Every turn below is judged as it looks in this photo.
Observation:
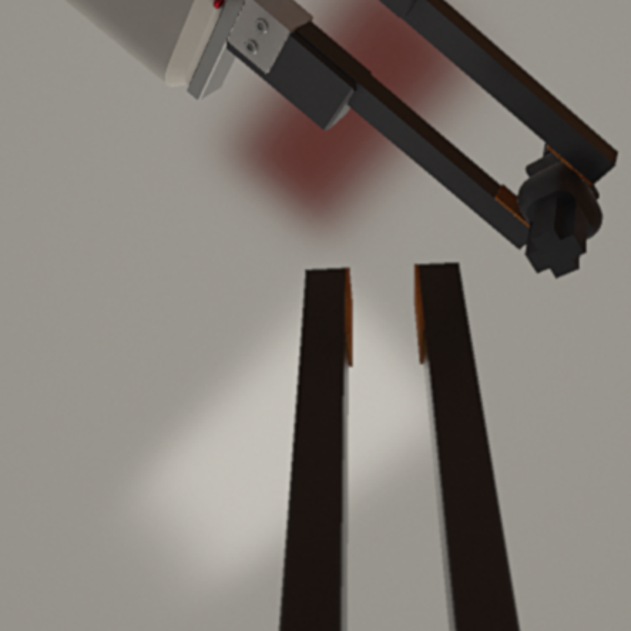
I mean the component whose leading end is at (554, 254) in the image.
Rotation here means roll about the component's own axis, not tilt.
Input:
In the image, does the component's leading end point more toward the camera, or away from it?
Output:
Toward
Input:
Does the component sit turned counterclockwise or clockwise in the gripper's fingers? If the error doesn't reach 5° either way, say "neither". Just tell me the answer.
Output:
Clockwise
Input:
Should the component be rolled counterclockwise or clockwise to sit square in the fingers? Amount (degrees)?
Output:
18.8° counterclockwise
